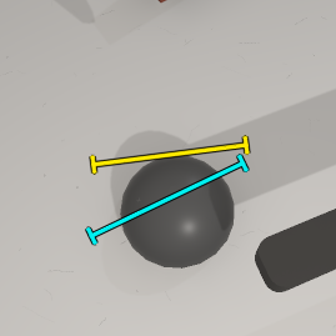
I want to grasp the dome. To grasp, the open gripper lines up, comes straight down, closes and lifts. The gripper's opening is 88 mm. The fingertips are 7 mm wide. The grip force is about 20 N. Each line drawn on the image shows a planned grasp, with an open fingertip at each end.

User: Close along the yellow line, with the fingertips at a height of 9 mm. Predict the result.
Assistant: A finger catches its edge, and pushes it aside.
